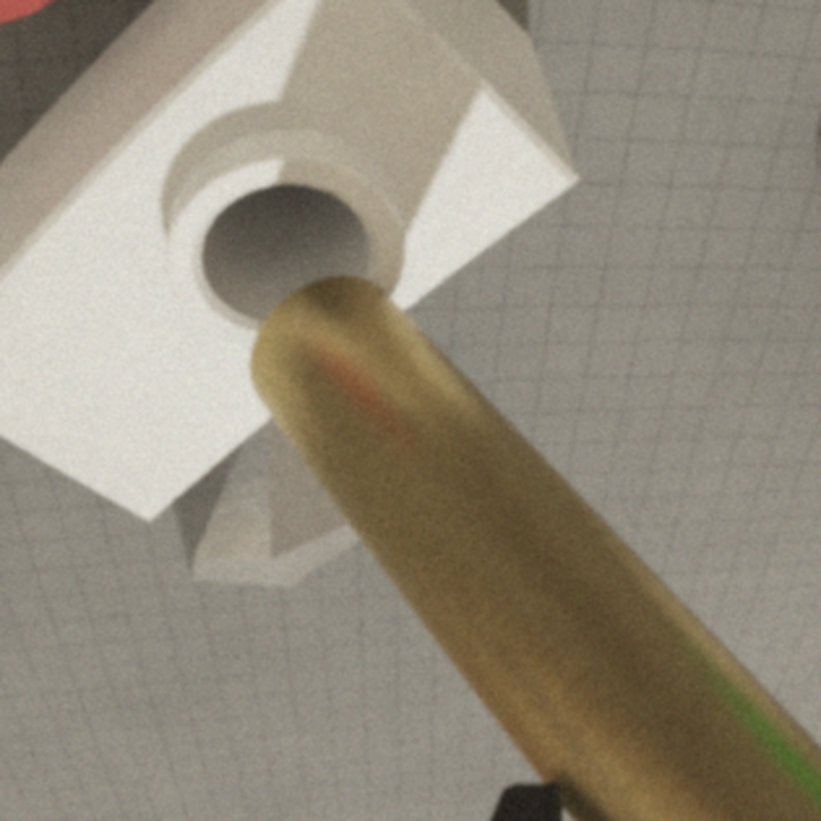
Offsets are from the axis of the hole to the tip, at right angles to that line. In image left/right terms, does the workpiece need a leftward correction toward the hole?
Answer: Yes
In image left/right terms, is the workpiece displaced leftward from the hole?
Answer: No
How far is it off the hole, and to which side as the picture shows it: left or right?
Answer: 4 mm to the right
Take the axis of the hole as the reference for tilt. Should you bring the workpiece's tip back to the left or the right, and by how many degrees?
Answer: The right, 22°
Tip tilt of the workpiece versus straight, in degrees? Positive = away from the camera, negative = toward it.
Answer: +7°
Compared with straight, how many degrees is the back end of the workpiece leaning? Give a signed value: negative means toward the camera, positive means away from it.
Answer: -7°
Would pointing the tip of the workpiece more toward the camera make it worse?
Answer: No
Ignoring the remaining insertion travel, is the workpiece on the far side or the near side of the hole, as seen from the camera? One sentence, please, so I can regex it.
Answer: It is on the far side.
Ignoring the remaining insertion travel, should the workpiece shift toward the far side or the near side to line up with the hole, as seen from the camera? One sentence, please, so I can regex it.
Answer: It should shift toward the near side.
